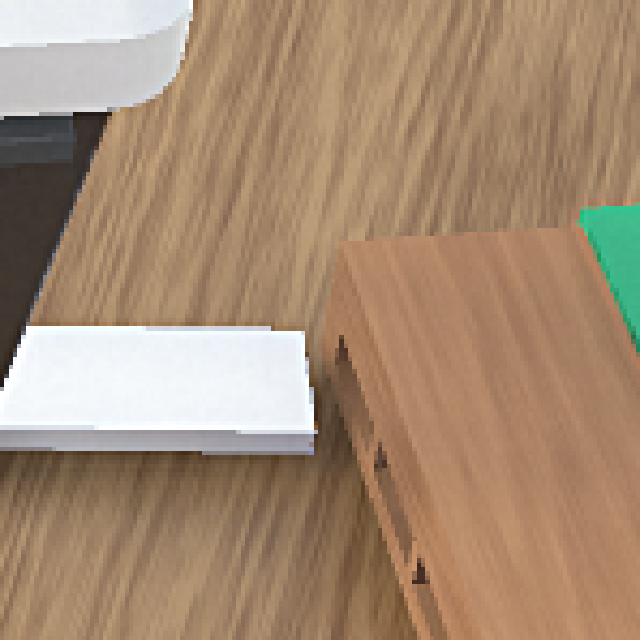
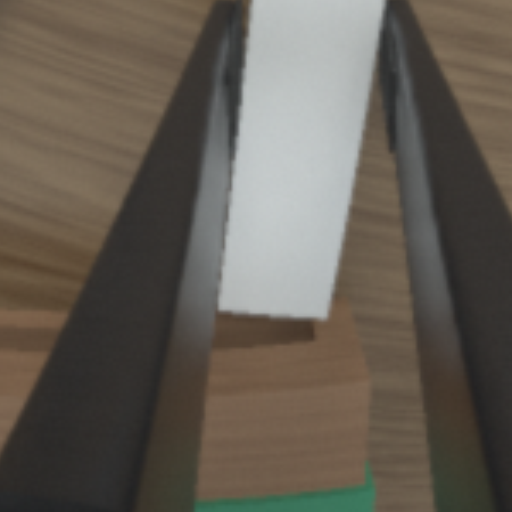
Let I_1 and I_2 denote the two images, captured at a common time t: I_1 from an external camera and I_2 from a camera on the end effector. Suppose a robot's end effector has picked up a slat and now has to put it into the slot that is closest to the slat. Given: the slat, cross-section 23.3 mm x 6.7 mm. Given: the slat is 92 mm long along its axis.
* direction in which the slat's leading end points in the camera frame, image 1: [1.00, 0.02, 0.07]
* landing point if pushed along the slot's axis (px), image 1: (348, 388)
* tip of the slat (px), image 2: (272, 305)
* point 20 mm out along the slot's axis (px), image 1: (248, 401)
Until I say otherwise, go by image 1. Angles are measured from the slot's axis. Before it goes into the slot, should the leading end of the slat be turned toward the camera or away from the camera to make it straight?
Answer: away
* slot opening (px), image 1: (354, 393)
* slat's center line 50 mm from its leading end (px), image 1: (36, 387)
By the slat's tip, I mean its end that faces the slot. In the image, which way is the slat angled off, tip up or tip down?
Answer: Tip down
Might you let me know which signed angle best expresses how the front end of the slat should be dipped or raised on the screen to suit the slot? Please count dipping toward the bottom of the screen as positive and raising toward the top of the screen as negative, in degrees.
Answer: -5°
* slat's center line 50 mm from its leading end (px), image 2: (297, 139)
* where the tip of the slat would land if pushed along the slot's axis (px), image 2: (273, 326)
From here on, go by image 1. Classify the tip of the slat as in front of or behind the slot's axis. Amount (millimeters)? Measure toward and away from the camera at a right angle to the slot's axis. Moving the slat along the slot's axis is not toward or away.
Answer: behind, 4.1 mm
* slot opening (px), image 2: (258, 334)
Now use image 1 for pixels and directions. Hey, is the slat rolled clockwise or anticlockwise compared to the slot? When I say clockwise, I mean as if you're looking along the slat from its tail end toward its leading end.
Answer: clockwise
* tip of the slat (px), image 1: (307, 391)
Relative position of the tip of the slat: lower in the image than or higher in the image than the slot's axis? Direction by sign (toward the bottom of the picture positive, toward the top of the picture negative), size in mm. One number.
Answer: -1.0
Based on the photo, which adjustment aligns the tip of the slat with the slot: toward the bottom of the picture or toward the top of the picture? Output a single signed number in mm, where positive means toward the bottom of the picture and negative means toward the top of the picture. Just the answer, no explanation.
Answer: 1.0
